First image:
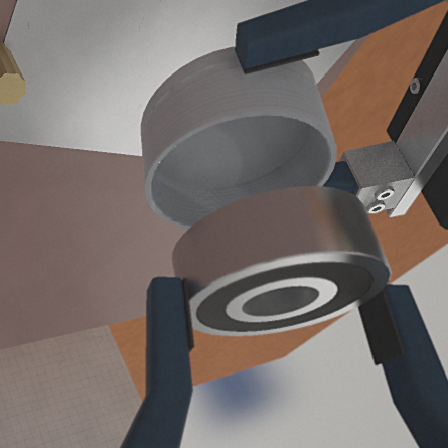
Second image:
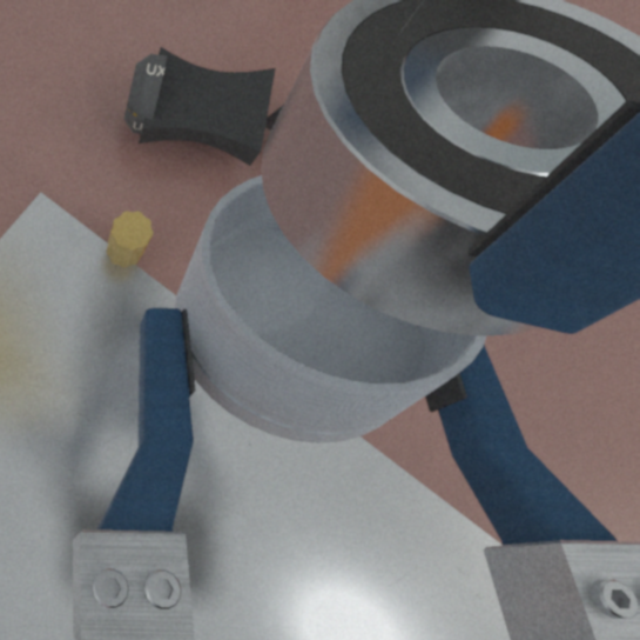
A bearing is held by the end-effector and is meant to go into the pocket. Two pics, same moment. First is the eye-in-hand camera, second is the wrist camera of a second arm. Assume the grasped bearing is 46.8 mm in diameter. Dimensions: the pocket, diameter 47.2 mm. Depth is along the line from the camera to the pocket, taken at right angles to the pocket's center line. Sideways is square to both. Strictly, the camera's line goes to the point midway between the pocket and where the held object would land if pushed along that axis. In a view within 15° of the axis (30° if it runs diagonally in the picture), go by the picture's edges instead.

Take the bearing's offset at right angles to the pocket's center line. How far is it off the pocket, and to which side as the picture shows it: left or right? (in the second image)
2.8 mm to the right
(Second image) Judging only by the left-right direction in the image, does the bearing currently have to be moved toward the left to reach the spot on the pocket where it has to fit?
Yes
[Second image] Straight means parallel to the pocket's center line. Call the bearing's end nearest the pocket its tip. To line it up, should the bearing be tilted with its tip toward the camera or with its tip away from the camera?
Tilt it 3° with its tip toward the camera.
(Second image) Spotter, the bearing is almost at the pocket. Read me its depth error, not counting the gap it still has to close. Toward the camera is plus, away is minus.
+2.5 mm
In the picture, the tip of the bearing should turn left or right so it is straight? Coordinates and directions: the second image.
right
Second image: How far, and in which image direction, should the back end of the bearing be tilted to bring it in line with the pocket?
2° to the left
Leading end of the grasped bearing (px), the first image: [263, 244]
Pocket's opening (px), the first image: [235, 181]
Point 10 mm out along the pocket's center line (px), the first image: [241, 210]
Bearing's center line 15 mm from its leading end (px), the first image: [278, 296]
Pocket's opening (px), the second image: [341, 266]
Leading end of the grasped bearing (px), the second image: [425, 192]
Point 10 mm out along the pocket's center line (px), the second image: [371, 228]
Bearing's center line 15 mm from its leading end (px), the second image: [505, 104]
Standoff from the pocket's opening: 21.5 mm
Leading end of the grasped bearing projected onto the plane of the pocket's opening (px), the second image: [349, 282]
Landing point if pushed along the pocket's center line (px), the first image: [249, 178]
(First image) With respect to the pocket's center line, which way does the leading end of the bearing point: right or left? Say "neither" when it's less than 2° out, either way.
Left
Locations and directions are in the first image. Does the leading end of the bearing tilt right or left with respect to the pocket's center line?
Left
